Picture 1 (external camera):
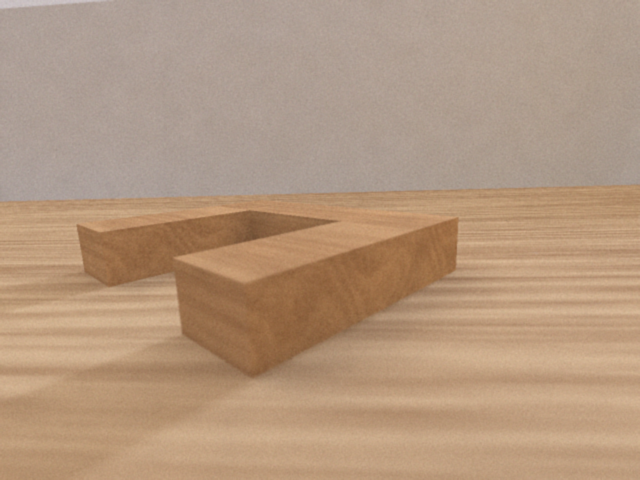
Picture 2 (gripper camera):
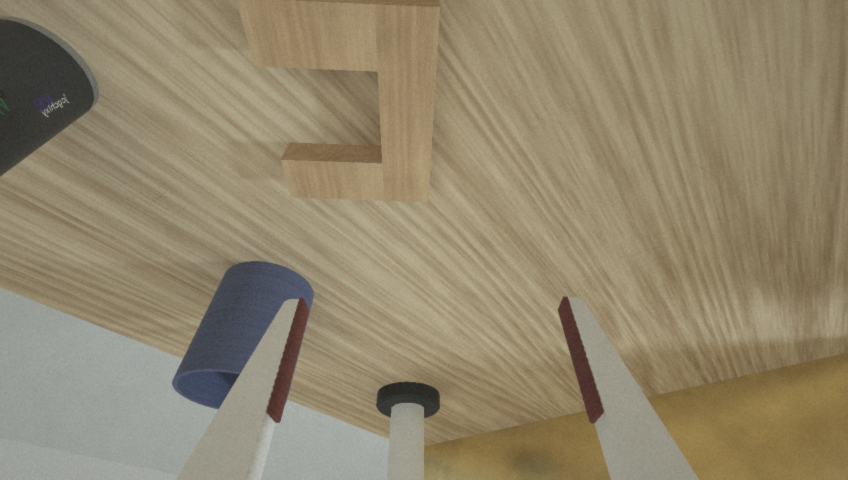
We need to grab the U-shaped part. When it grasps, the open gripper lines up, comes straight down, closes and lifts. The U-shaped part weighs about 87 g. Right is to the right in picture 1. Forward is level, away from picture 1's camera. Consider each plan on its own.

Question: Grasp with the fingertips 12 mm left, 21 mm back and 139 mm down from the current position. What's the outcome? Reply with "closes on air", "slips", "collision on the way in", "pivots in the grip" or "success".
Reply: success

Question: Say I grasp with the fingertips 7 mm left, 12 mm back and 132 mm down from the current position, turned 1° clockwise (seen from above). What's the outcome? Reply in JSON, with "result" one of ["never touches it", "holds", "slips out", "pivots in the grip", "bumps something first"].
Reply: {"result": "holds"}

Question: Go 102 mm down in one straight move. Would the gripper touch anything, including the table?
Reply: No.

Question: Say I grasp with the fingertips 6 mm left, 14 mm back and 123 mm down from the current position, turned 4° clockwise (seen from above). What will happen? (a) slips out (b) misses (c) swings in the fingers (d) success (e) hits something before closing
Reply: b

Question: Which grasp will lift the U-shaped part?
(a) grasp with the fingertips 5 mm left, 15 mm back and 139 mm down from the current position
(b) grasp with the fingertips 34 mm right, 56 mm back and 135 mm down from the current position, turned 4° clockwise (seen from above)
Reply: (a)

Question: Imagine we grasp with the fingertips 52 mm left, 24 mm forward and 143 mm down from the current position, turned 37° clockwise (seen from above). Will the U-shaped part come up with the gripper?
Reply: No.

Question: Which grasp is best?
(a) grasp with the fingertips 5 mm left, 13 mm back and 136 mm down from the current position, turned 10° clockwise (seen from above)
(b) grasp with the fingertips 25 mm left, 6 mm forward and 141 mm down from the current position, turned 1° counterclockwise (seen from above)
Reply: (a)

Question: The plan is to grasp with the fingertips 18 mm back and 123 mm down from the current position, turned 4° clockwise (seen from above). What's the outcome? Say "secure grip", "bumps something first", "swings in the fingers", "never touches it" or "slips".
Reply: never touches it
